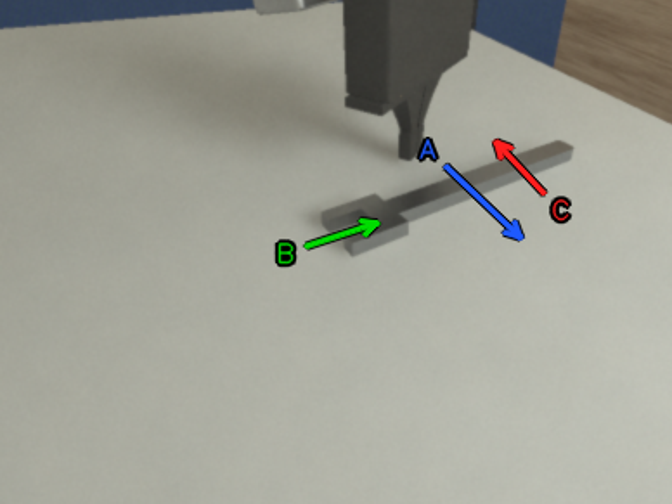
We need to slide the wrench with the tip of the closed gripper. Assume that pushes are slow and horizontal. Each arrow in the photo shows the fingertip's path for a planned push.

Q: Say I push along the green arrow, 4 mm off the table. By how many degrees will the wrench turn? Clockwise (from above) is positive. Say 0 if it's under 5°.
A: 0
